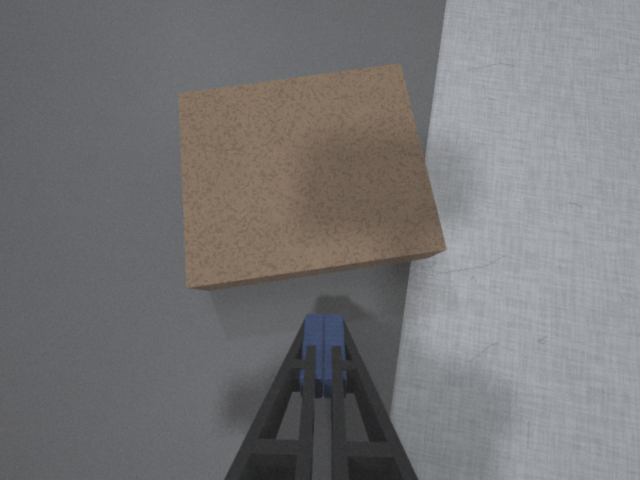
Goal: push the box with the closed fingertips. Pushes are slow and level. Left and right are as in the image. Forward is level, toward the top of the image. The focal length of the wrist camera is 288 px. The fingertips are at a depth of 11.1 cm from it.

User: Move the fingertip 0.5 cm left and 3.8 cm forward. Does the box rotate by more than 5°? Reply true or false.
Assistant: false
